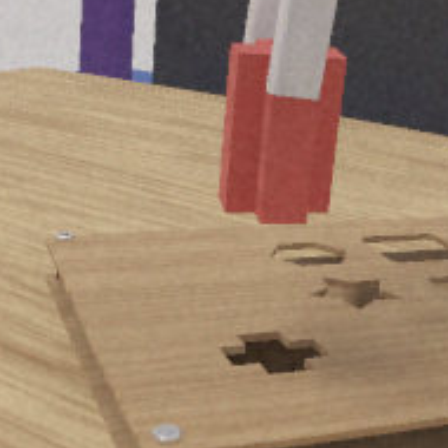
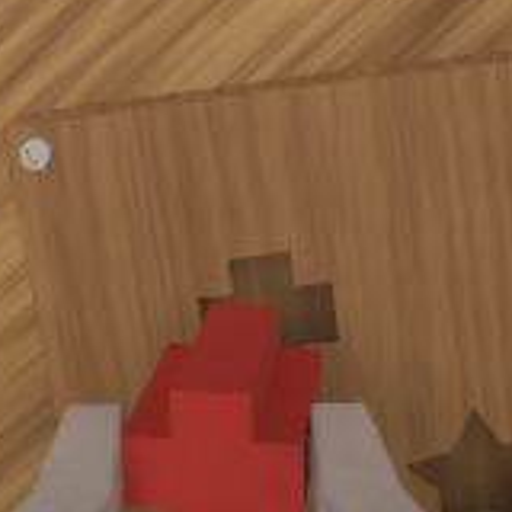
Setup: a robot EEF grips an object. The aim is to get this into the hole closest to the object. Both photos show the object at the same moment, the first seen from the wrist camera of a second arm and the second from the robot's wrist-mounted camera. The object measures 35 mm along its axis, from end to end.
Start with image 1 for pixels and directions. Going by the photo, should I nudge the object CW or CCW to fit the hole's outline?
Nudge it 8° CCW.
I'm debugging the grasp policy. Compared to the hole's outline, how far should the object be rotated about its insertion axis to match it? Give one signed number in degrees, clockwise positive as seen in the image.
-8°
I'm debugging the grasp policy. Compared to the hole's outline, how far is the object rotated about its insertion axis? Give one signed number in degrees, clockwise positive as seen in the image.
8°
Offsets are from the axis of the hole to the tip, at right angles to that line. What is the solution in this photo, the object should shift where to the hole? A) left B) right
B
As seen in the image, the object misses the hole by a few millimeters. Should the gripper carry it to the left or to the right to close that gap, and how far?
To the right, 2.0 mm
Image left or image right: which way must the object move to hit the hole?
Image right
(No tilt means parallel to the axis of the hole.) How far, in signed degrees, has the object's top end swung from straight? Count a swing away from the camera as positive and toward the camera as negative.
-5°
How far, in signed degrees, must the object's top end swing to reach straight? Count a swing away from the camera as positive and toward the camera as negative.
+5°
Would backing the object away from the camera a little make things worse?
No
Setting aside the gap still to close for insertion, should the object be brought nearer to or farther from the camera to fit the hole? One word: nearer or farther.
farther
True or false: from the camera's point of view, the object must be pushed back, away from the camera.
True
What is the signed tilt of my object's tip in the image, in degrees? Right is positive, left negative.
-2°
